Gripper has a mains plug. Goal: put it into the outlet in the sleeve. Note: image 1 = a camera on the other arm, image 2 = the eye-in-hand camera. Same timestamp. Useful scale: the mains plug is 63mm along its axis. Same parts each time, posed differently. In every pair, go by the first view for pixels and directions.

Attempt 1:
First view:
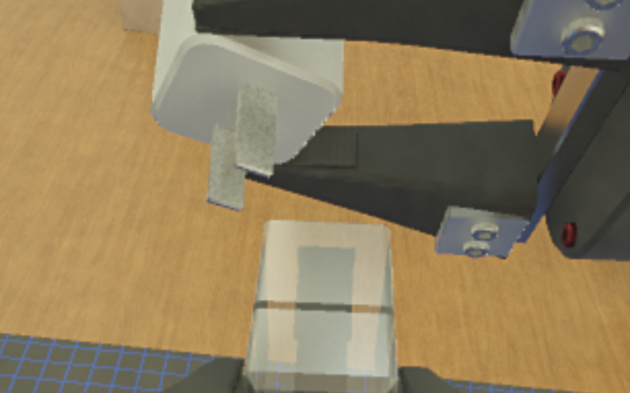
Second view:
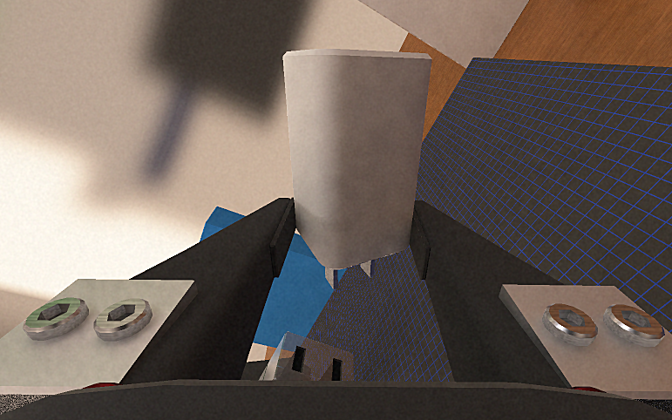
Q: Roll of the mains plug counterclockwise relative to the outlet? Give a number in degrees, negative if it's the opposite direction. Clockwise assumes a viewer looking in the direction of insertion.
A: 27
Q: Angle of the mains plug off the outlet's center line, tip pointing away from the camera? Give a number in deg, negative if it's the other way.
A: 26
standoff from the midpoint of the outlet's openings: 23.3 mm

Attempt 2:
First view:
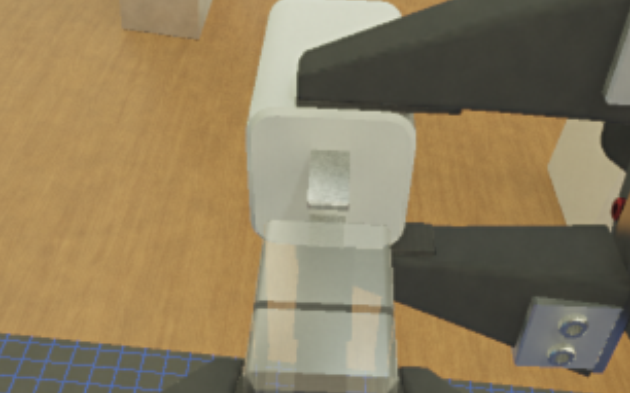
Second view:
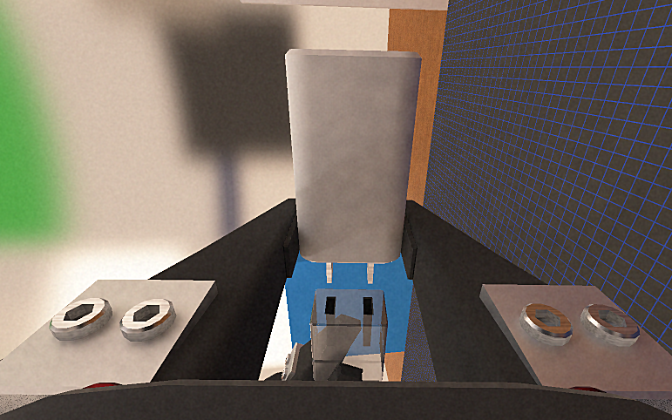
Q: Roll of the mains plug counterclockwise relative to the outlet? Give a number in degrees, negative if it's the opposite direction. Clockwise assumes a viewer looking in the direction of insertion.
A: 0
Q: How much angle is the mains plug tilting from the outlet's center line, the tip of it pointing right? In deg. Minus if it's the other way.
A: 0
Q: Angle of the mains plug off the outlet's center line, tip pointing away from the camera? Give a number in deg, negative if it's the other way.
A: 0
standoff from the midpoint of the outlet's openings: 11.8 mm

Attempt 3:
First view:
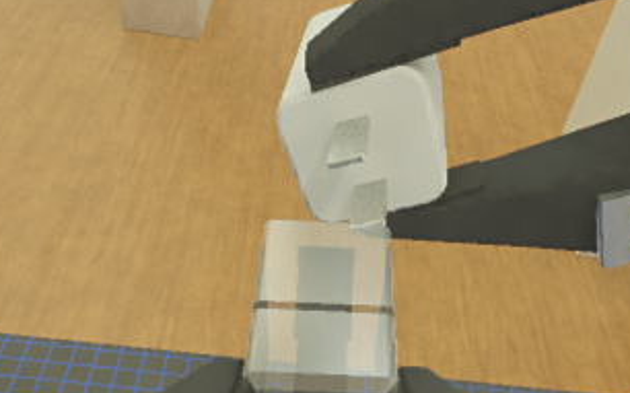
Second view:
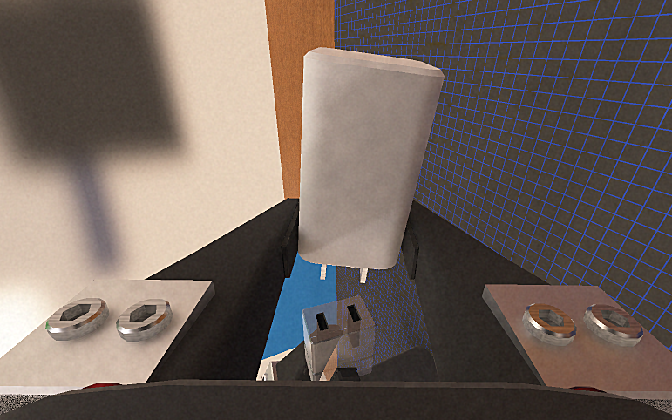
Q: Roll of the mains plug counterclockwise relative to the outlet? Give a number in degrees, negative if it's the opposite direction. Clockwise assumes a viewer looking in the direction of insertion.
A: -20
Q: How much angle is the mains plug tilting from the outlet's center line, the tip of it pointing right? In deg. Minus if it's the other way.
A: -4
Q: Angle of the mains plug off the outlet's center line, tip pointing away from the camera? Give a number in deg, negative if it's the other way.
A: -4
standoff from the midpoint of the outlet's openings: 24.5 mm

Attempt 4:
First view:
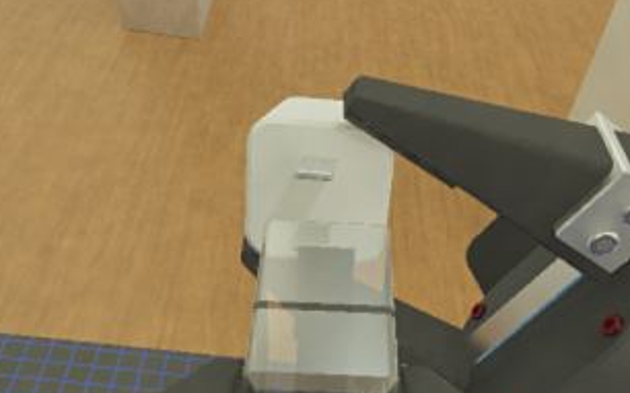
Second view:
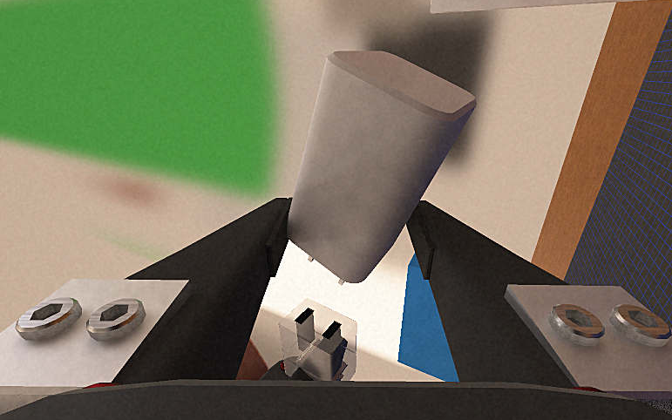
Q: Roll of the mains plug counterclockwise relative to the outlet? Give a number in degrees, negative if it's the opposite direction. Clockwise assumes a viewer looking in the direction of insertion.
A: 1
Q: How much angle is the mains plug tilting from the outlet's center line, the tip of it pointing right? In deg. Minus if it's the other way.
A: -3
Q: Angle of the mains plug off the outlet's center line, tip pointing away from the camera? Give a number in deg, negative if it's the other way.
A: -22
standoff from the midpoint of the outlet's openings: 24.8 mm

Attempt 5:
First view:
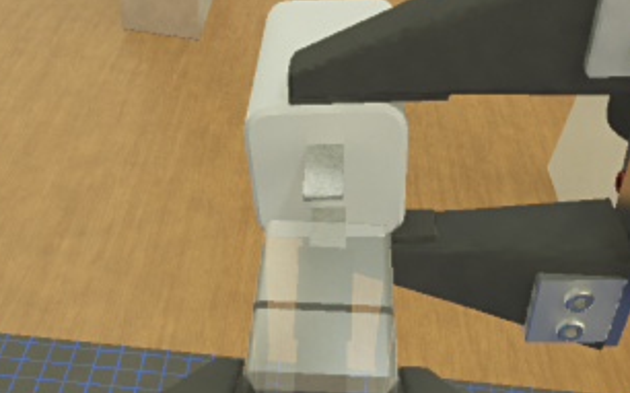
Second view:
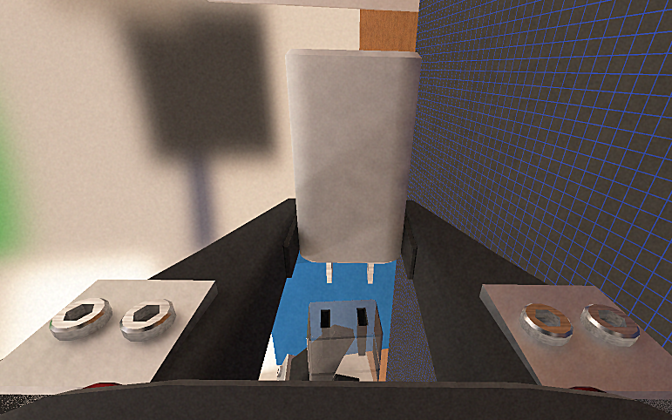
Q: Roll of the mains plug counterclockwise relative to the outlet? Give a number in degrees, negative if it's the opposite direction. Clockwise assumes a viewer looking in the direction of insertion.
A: -5
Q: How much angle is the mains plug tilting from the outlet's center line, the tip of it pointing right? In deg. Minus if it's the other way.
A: 0
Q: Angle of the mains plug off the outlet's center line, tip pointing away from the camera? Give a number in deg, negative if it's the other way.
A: 0
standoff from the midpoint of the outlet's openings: 16.9 mm

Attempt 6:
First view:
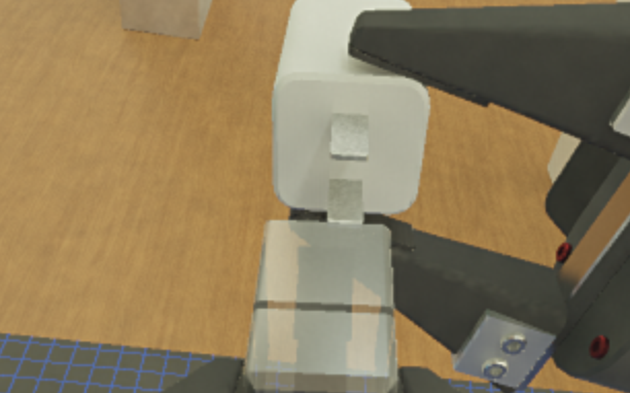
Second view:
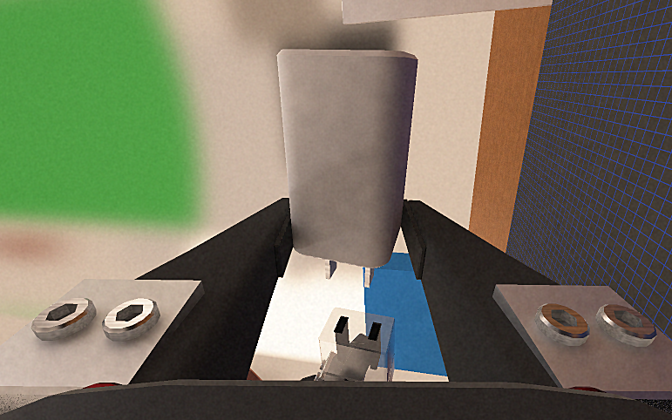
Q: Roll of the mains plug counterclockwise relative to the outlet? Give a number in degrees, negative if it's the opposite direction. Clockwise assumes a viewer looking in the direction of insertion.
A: 0
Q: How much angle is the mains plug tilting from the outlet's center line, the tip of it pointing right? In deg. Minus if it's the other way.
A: 0
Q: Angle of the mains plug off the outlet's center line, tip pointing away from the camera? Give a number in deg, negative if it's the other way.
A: -4
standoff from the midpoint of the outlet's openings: 24.5 mm
